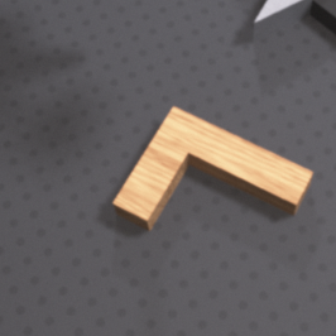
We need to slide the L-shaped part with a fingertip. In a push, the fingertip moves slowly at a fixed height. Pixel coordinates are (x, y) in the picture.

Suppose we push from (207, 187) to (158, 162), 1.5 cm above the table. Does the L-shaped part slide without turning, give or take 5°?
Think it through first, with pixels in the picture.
In the picture, it goes mostly left.
The center of mass is at (205, 168).
The push's line passes below the center of mass.
Pushing left, below the center of mass, turns it clockwise.
Answer: No.
